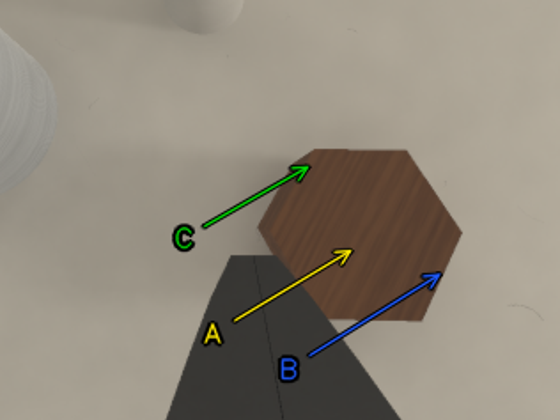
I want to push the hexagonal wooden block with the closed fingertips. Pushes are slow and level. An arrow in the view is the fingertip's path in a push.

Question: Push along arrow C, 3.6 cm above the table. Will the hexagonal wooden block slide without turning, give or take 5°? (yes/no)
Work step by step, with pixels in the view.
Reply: The push goes from [204, 226] to [307, 167].
In the view, it goes mostly right.
The center of mass is at [346, 229]. Projected to the push's height, it's at [357, 230].
The push's line passes above the center of mass.
Pushing right, above the center of mass, turns it clockwise.
Answer: no
